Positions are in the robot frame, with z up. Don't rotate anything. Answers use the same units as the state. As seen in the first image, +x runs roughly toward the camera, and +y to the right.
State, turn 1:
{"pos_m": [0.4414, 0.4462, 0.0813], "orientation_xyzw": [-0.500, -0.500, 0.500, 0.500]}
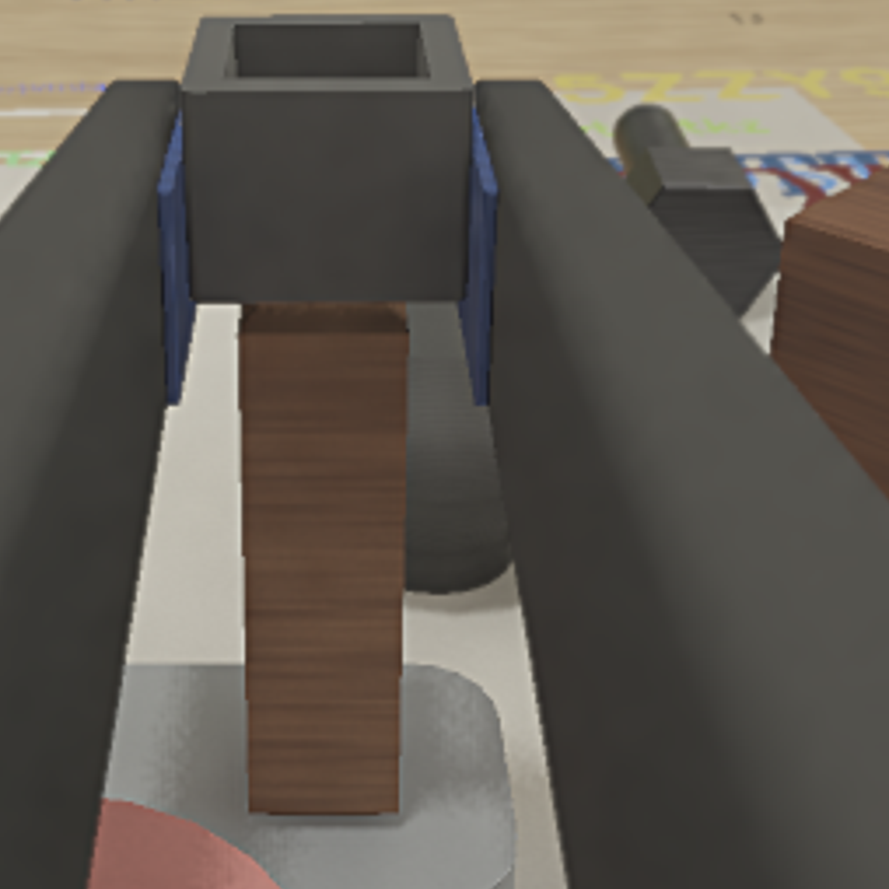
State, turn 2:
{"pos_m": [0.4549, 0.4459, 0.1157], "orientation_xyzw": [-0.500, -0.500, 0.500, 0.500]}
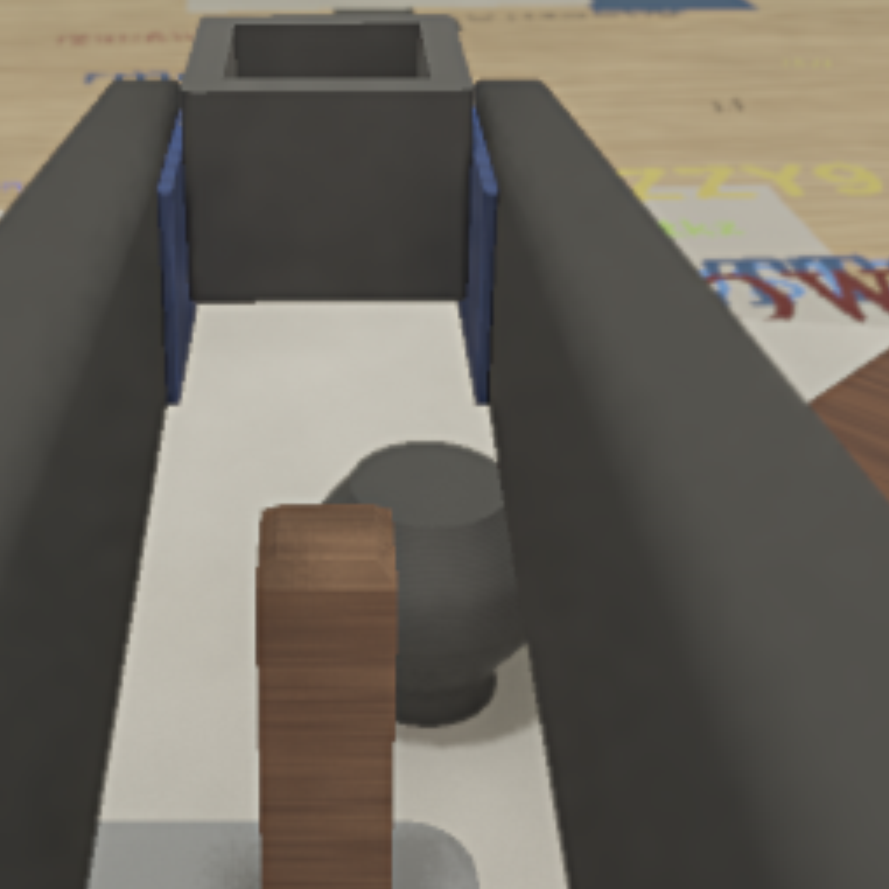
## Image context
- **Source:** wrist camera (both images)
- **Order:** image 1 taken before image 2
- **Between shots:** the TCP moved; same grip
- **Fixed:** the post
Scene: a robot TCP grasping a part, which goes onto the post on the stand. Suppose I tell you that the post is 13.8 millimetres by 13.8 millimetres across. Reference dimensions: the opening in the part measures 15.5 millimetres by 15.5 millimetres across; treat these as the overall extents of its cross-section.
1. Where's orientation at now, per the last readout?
[-0.500, -0.500, 0.500, 0.500]
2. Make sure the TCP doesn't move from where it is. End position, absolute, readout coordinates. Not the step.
[0.4549, 0.4459, 0.1157]
